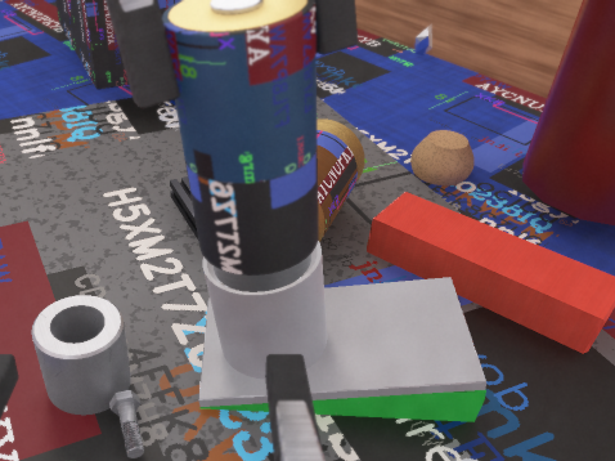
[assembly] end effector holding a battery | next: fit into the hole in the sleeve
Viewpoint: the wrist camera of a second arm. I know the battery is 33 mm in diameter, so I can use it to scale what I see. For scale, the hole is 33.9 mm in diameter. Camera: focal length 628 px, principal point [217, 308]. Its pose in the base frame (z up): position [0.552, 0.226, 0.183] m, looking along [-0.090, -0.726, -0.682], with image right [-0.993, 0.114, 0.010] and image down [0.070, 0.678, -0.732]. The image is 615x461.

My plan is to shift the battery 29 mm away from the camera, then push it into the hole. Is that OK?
Not yet. Swing the battery's rear end 3° left, pivoting on its leading end. Then make that move, and guide it straight in.

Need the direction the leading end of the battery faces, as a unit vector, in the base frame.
[-0.12, 0.04, -0.99]

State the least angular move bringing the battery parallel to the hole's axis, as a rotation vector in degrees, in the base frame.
[0, 3, 0]
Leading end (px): [258, 238]
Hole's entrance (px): [261, 255]
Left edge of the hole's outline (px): [212, 262]
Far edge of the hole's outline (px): [257, 226]
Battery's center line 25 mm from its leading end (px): [251, 157]
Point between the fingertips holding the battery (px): [246, 73]
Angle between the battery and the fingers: 9°
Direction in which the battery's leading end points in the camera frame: [0.12, 0.74, 0.66]
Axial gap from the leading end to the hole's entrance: 28 mm
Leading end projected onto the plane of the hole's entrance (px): [269, 312]
